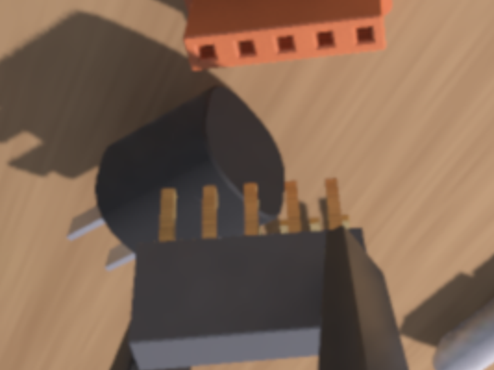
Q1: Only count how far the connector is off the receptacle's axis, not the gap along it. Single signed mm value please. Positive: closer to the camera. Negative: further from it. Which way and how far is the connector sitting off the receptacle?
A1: -20.4
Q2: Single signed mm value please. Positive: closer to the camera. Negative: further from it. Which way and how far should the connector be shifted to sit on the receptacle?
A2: 20.4
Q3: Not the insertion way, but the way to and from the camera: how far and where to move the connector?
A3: 20.4 mm closer to the camera
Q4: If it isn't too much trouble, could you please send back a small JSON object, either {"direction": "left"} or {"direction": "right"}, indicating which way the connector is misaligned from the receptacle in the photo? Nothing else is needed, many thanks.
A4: {"direction": "left"}
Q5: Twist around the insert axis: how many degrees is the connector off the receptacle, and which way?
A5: 7°, clockwise
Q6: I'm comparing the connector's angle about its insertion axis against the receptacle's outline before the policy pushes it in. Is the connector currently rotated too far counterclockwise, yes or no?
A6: No.
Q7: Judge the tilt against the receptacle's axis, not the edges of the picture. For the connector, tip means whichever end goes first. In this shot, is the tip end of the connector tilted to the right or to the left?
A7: It's tilted to the left.
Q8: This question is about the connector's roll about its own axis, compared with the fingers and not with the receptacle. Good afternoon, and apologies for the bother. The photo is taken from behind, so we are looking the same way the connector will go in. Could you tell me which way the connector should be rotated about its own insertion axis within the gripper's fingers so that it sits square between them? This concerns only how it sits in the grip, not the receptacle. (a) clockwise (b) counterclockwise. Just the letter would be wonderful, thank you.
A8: b
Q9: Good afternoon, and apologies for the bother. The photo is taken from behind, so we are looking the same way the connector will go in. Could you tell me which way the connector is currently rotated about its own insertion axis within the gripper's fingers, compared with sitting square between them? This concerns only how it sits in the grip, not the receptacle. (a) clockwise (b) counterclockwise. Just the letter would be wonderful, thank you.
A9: a
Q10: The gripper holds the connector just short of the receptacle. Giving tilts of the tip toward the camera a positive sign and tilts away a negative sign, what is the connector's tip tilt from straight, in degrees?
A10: +4°
